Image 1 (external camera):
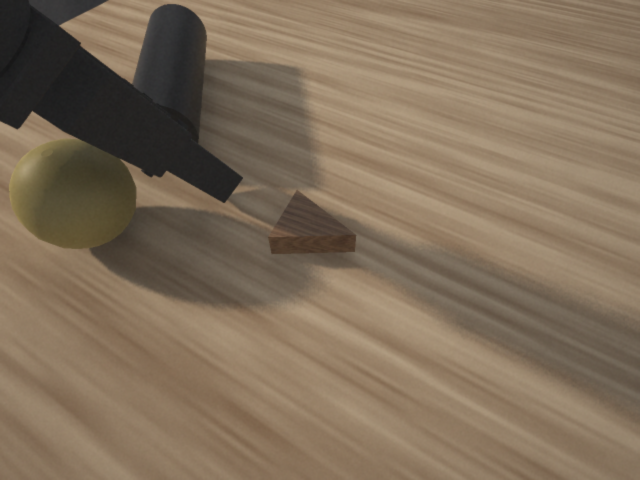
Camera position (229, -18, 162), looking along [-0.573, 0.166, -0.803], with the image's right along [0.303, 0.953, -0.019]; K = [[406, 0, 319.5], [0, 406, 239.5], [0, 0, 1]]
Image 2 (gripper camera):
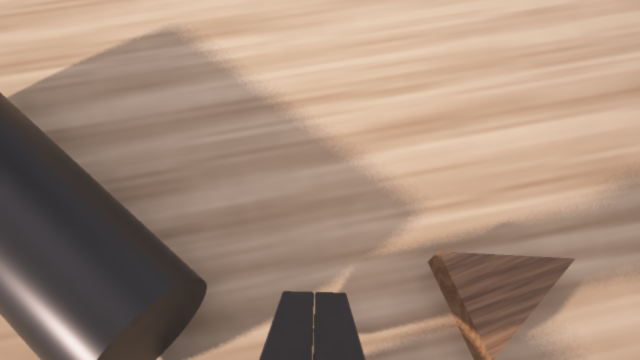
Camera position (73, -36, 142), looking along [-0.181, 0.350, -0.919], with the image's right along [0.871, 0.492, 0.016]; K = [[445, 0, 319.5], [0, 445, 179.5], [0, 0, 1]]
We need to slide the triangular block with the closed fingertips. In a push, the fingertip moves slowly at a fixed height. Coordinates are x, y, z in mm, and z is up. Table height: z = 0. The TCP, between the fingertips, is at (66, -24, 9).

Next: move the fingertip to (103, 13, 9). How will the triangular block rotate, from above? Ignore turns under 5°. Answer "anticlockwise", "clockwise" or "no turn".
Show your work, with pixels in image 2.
The push goes from (313, 320) to (477, 272).
In image 2, it goes mostly right.
The center of mass is at (493, 292).
The push's line passes above the center of mass.
Pushing right, above the center of mass, turns it clockwise.
Answer: clockwise

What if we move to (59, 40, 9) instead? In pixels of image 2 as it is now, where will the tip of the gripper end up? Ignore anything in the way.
(387, 139)

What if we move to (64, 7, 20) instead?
(360, 213)

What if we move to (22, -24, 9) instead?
(188, 245)
